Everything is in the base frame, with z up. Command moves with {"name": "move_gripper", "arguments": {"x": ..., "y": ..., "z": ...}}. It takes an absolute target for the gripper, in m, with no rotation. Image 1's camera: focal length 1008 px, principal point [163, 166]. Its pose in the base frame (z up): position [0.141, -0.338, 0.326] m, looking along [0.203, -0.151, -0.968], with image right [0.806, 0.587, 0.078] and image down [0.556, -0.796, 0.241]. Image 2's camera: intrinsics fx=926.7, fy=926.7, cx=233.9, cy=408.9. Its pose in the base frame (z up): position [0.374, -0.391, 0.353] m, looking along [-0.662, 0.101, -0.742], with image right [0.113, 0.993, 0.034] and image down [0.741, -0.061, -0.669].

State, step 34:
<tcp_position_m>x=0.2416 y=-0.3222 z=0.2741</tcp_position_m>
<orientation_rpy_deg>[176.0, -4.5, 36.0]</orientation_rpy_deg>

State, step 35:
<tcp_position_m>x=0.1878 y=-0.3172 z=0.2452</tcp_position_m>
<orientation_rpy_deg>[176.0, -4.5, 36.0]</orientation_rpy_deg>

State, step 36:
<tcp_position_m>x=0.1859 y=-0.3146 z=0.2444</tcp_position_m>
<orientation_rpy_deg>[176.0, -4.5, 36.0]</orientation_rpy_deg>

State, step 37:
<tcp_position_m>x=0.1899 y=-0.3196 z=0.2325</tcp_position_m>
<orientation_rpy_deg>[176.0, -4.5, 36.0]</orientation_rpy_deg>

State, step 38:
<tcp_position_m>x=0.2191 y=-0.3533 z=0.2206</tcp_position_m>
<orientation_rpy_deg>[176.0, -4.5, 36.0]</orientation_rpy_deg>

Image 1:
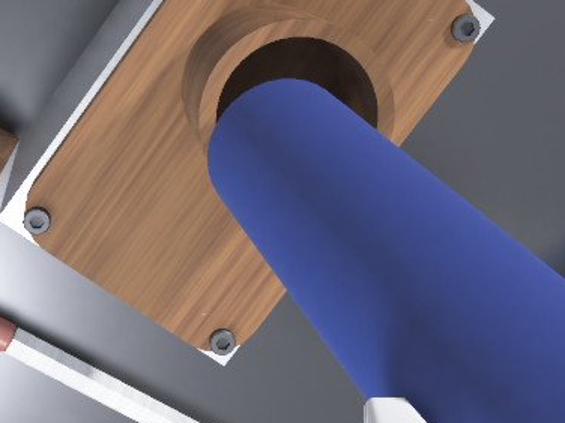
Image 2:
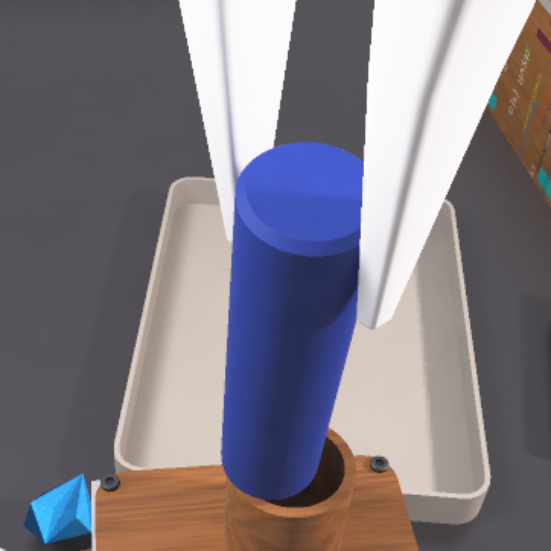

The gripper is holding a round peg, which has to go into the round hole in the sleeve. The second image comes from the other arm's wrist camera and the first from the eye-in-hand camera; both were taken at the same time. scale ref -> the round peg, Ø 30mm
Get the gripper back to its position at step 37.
{"name": "move_gripper", "arguments": {"x": 0.1899, "y": -0.3196, "z": 0.2325}}

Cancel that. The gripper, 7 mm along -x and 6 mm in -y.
{"name": "move_gripper", "arguments": {"x": 0.2121, "y": -0.3593, "z": 0.2206}}

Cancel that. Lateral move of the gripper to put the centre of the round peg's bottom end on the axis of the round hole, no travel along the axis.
{"name": "move_gripper", "arguments": {"x": 0.2198, "y": -0.3463, "z": 0.2206}}
